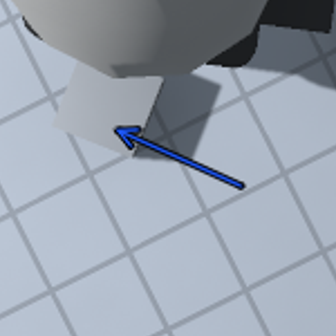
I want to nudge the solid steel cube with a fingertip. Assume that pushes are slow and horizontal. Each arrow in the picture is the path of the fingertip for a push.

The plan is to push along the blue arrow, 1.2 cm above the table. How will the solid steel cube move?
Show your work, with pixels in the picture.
The push goes from [241, 186] to [118, 130].
In the picture, it goes mostly left.
The center of mass is at [109, 103].
The push's line passes below the center of mass.
Pushing left, below the center of mass, turns it clockwise.
Answer: It slides, and turns clockwise by about 25° (seen from above).
